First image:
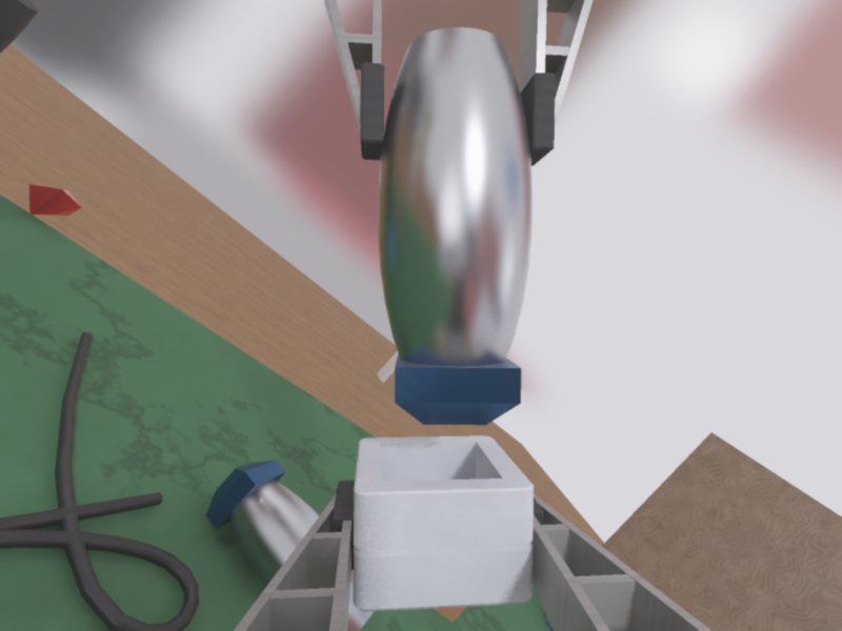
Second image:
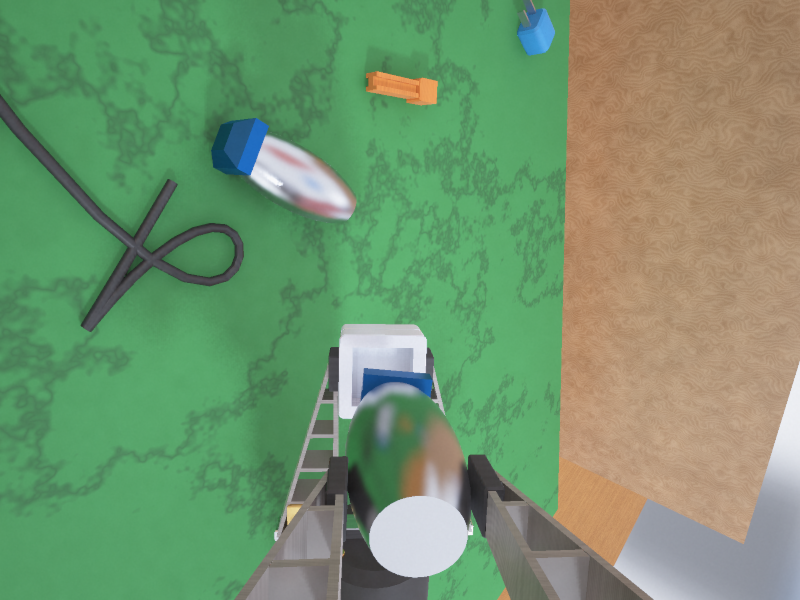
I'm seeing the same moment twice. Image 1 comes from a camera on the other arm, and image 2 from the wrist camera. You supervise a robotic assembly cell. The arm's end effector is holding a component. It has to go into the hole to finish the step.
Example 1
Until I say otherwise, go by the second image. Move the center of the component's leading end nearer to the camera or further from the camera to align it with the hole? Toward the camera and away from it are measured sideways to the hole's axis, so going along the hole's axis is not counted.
Nearer
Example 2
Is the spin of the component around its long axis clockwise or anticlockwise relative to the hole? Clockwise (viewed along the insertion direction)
Clockwise
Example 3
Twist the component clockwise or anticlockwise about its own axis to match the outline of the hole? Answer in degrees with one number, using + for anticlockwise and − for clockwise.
5
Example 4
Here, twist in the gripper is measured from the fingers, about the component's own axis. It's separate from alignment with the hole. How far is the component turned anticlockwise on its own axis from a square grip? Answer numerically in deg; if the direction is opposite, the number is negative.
-5
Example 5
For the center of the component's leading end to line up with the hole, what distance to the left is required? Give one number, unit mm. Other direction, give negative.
2.3
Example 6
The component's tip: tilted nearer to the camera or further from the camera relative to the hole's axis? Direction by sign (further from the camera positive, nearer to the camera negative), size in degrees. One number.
-1
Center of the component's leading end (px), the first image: (452, 416)
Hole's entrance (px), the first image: (435, 459)
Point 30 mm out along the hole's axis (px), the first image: (436, 331)
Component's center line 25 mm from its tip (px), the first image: (453, 305)
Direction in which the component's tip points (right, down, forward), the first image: [-0.01, 1.00, 0.04]
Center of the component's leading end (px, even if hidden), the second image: (391, 396)
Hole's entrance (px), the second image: (382, 377)
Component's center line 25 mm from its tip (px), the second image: (397, 424)
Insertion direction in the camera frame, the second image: [-0.09, -0.13, 0.99]
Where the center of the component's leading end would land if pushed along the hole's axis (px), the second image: (389, 386)
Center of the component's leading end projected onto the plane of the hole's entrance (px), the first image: (451, 464)
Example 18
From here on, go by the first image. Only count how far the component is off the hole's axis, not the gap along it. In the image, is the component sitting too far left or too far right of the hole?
Right
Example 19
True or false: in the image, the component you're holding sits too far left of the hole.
False
